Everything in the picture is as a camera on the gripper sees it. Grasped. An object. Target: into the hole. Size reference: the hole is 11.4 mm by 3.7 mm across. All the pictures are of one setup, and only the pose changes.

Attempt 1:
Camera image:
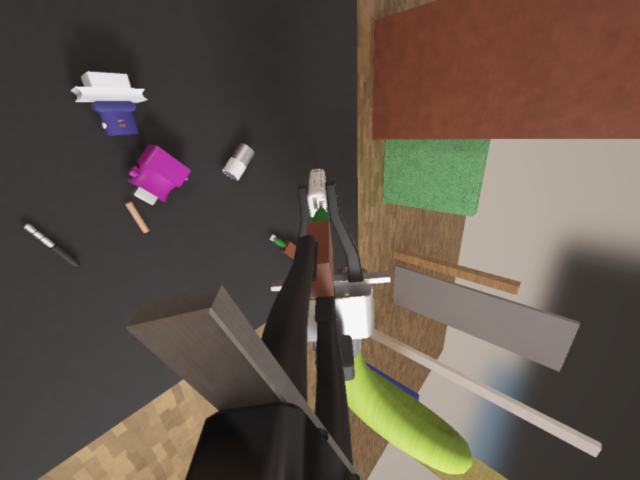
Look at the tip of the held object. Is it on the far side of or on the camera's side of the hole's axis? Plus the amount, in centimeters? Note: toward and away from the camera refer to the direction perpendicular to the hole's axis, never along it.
Camera's side, 0.4 cm
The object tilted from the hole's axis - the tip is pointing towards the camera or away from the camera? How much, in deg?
Away, 3°
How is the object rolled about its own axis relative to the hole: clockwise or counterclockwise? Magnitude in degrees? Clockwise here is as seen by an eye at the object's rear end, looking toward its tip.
Counterclockwise, 1°
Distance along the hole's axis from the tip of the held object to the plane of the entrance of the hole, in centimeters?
1.1 cm

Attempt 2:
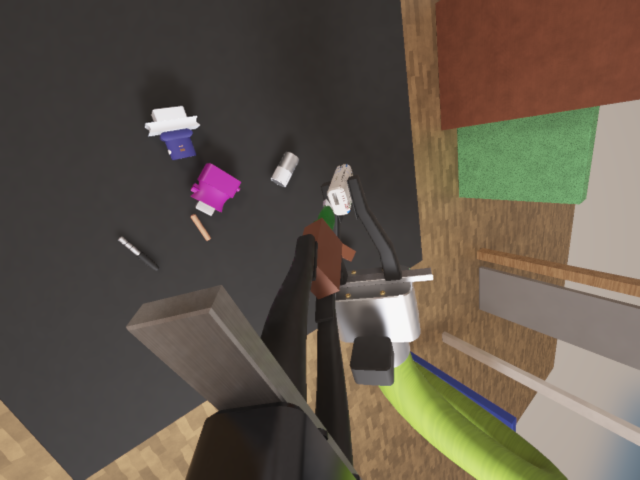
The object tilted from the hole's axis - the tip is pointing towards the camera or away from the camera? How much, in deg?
Away, 3°
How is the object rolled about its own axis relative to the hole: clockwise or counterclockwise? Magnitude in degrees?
Counterclockwise, 17°
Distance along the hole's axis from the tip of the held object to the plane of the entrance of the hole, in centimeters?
1.1 cm

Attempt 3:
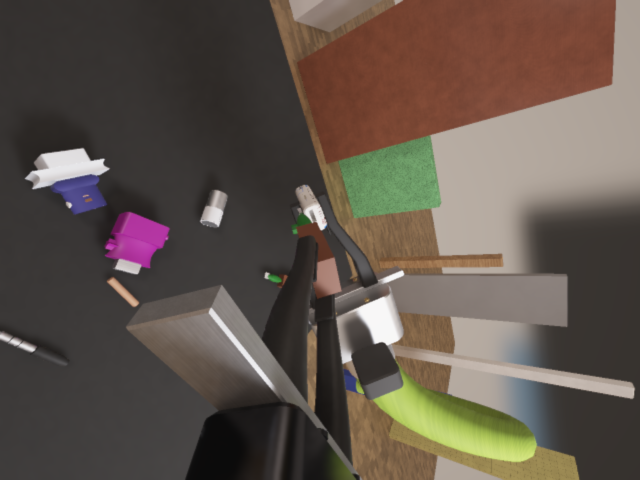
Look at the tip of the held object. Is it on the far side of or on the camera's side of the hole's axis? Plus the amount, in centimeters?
Camera's side, 0.7 cm
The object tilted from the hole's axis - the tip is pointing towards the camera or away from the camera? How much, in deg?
0°
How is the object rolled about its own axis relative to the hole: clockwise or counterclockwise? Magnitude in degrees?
Clockwise, 7°
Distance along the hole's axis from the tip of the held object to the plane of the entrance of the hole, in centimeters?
0.1 cm

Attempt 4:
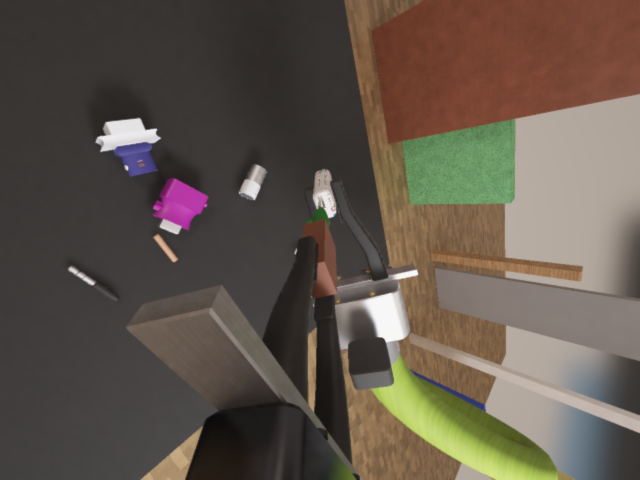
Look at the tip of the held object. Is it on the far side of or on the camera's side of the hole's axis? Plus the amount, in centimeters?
0.0 cm
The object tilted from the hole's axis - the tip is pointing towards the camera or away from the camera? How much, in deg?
0°
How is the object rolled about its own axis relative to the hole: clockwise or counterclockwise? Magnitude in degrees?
0°
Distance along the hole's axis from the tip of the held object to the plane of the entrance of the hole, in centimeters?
0.7 cm

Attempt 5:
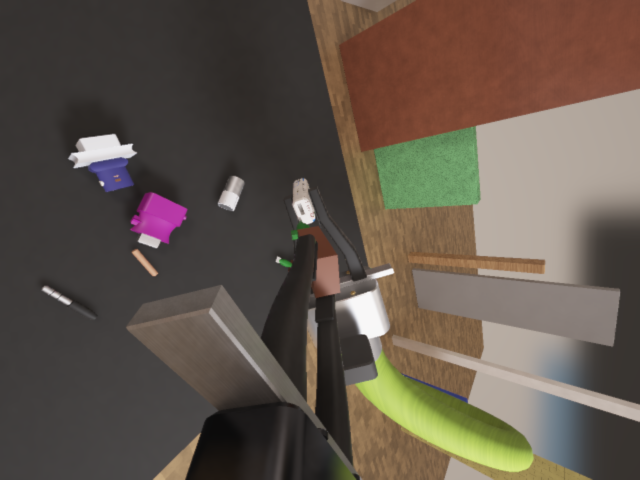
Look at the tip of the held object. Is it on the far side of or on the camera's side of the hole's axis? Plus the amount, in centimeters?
Far side, 0.3 cm
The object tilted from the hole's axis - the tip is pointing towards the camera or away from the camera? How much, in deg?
Away, 9°
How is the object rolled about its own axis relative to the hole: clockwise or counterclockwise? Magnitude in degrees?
Clockwise, 14°
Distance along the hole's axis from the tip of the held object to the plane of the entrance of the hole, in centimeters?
1.9 cm

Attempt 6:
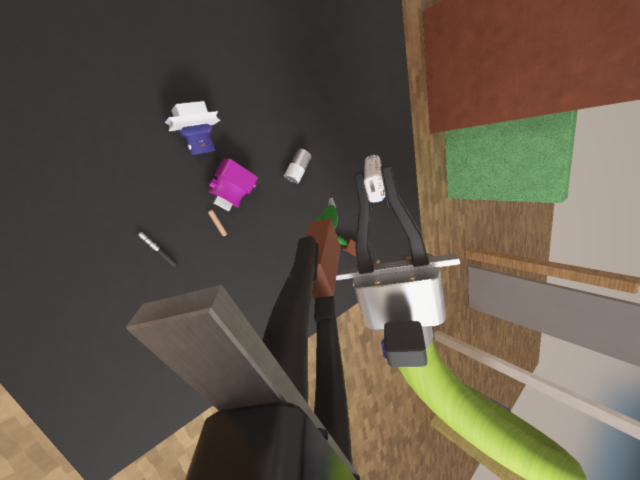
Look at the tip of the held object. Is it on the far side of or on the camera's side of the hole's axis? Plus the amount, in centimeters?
Far side, 0.4 cm
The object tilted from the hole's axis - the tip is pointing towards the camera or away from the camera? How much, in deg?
0°
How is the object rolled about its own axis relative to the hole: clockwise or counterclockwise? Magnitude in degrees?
0°
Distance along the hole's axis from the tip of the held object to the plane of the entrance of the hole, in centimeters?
3.0 cm

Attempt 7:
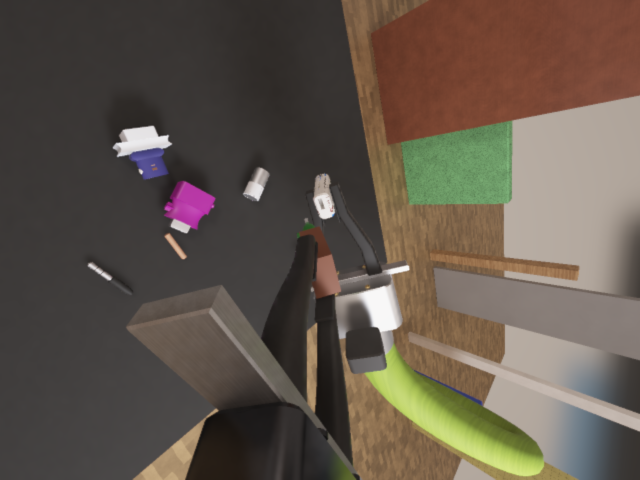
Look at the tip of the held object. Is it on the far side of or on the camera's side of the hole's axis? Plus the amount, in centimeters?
Far side, 0.4 cm
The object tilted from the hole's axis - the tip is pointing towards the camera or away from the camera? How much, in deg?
Away, 13°
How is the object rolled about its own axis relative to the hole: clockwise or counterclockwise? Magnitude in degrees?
Clockwise, 5°
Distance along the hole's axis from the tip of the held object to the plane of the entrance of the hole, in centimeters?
3.1 cm

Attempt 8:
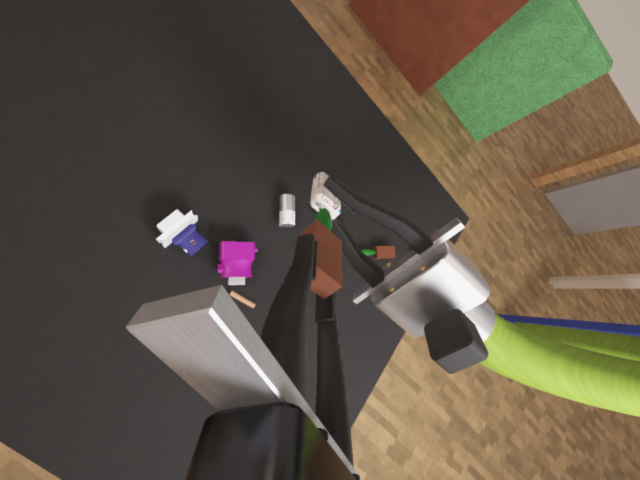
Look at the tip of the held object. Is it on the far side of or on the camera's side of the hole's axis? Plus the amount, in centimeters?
Camera's side, 0.1 cm
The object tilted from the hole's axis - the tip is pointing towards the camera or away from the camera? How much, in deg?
Away, 1°
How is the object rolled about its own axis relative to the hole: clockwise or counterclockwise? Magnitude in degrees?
Clockwise, 4°
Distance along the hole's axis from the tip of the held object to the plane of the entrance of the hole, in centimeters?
0.3 cm
